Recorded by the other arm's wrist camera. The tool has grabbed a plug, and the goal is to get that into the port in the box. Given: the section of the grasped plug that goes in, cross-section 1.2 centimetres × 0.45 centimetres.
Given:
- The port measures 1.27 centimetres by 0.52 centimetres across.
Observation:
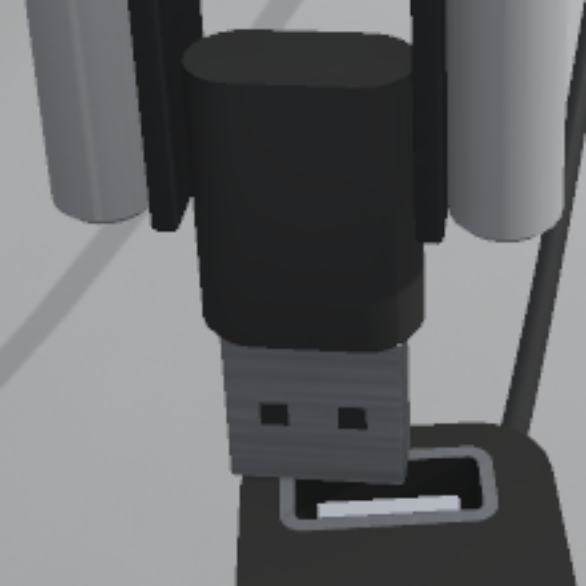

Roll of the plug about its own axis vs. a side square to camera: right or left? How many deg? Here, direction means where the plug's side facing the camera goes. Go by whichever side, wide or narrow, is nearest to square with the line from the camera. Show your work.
Across its tip, its midline runs from (236, 454) to (407, 464)
Square to the camera, that would run from (235, 466) to (407, 453)
So it's rolled about 11° left
So: Left, 11°

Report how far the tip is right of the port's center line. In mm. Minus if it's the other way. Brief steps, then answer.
Tip at (321, 459), port at (387, 487)
Gap along the axis ≈ 0.1 mm
Pushed straight in, it lands at (321, 461)
Its miss has a component of 64.6 px left
Scale that way ≈ 14.57 px/mm
Offset = 64.6 / 14.57 = 4.4 mm
So: -4.4

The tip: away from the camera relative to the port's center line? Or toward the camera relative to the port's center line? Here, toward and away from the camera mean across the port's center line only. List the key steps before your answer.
Tip at (321, 459), port at (387, 487)
Gap along the axis ≈ 0.1 mm
Pushed straight in, it lands at (321, 461)
Its miss has a component of 30.0 px away from the camera
Scale that way ≈ 10.18 px/mm
Offset = 30.0 / 10.18 = 2.9 mm
So: Away

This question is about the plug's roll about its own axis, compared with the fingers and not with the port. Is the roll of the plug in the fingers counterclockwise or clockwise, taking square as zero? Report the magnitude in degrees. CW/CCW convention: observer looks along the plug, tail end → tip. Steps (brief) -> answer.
Across its tip, its midline runs from (236, 454) to (407, 464)
Square in the fingers, that would run from (236, 454) to (407, 464)
So it's rolled about 0°
So: 0°

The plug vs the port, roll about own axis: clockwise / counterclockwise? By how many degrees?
Clockwise, 9°

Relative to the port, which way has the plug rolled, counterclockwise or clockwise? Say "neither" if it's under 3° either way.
Clockwise

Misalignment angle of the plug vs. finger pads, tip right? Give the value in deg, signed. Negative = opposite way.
0
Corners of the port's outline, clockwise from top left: (294, 466), (477, 455), (484, 509), (293, 521)
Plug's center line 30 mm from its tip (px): (301, 79)
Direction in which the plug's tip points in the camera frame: [0.02, 0.91, 0.42]
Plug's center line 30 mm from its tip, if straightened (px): (301, 79)
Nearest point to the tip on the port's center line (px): (387, 486)
